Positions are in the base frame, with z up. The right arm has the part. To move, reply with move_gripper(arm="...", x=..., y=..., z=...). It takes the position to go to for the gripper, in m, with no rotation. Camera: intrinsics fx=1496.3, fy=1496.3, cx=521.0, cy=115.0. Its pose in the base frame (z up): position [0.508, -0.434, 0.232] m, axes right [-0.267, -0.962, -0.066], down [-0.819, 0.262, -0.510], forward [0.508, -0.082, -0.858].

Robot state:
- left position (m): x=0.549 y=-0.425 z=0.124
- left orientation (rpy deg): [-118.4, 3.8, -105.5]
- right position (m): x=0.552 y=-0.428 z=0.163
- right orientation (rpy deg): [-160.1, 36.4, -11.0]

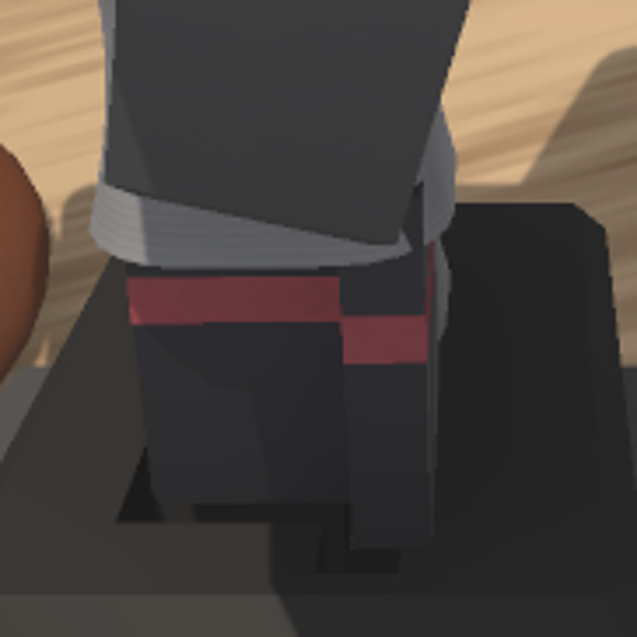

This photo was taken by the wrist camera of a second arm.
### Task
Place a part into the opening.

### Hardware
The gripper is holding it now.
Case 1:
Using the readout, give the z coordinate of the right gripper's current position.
0.163 m
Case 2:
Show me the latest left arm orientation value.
[-118.4, 3.8, -105.5]
